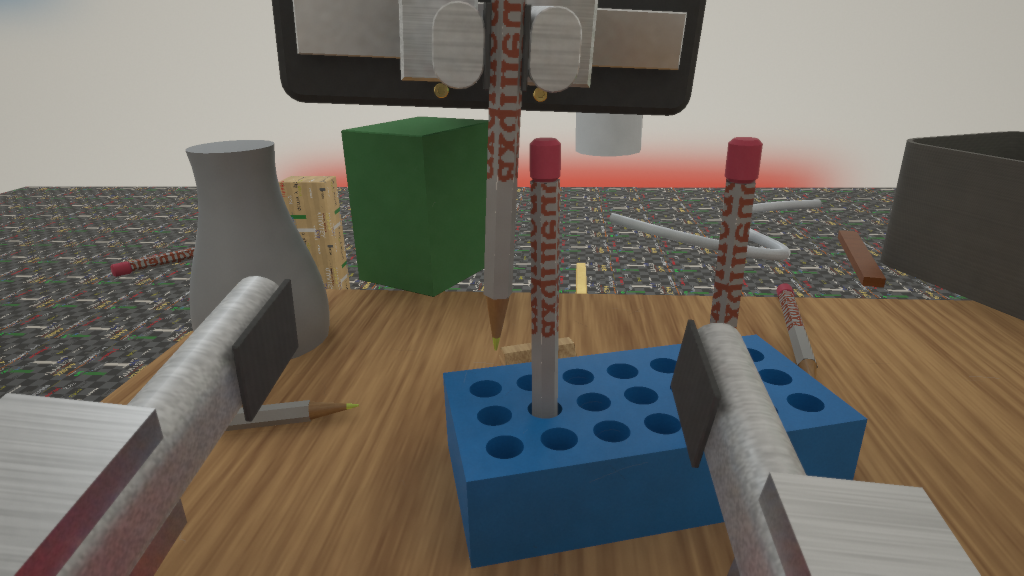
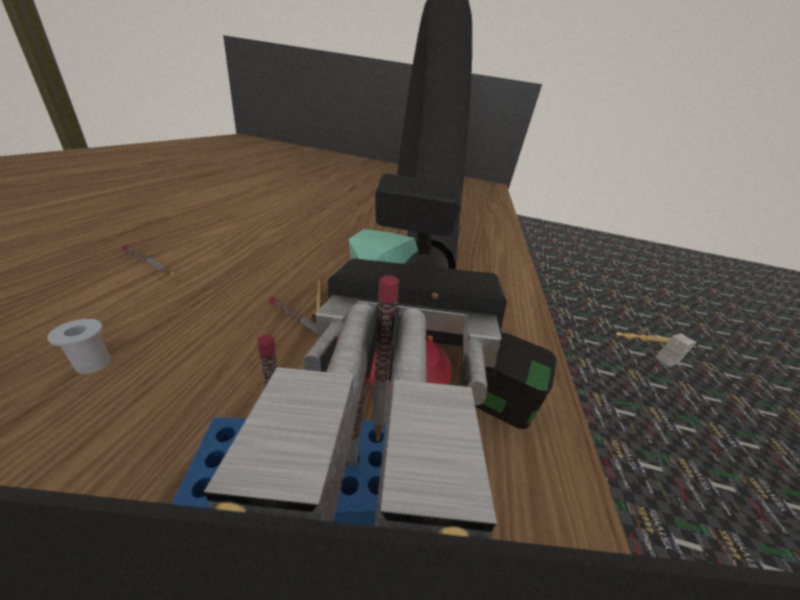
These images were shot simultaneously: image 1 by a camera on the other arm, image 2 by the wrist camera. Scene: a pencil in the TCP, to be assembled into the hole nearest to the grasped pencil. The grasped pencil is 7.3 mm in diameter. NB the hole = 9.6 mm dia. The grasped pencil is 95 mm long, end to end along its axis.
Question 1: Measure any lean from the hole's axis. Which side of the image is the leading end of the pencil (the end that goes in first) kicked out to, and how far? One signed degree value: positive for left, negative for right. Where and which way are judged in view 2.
-4°
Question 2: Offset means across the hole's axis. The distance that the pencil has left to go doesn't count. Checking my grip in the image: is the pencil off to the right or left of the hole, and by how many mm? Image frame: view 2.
Left, 1 mm
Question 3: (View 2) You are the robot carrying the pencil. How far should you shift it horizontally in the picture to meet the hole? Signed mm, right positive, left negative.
+1 mm
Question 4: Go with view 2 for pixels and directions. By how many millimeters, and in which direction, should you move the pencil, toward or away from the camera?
1 mm away from the camera
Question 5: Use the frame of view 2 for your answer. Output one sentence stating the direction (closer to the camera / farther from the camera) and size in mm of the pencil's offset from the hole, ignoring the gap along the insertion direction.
The pencil is 1 mm closer to the camera.
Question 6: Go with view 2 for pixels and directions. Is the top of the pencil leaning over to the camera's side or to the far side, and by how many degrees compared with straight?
To the far side, 3 degrees.
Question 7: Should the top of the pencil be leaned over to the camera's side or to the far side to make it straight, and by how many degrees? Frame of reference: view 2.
To the camera's side, 3 degrees.
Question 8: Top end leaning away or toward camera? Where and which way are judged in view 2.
away
